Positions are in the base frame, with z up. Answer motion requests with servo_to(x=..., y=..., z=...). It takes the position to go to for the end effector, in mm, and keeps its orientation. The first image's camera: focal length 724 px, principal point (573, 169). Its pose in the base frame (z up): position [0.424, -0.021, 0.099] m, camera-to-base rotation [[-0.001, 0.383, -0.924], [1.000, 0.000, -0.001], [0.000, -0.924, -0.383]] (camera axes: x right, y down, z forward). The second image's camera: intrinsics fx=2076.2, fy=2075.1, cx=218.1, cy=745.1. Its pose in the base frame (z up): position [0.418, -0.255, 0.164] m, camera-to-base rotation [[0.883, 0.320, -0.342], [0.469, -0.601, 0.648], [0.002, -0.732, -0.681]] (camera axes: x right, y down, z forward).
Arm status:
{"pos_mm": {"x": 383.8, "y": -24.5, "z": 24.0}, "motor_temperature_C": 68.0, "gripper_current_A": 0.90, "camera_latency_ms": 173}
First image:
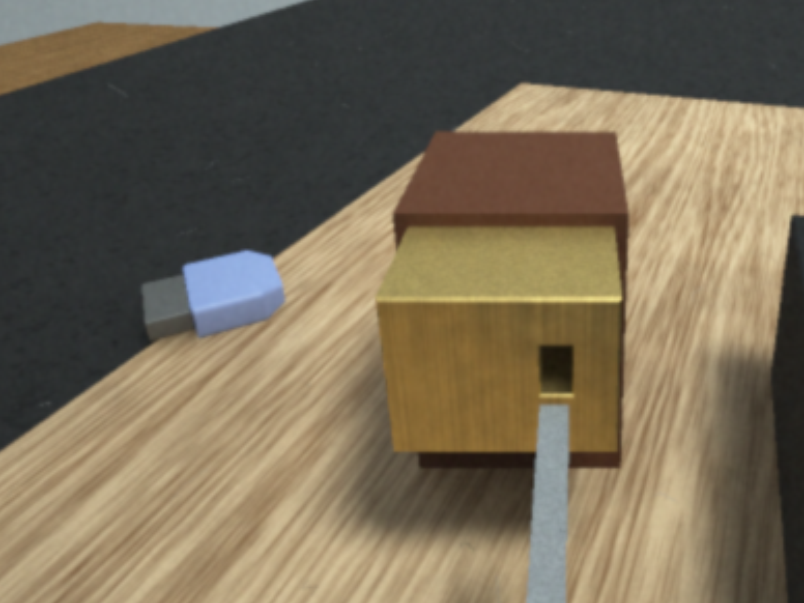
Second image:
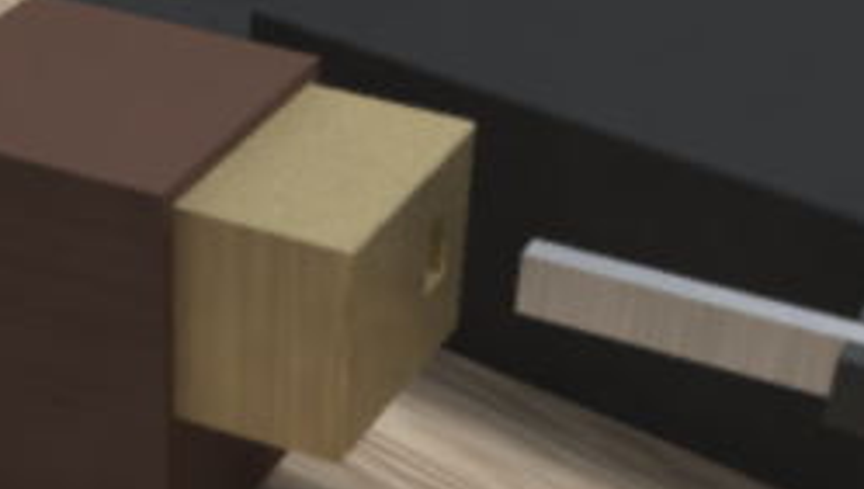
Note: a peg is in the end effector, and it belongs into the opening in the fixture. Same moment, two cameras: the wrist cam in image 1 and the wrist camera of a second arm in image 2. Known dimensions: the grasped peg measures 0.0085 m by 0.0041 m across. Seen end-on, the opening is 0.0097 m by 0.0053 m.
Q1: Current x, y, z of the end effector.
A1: {"x": 383.8, "y": -24.5, "z": 24.0}
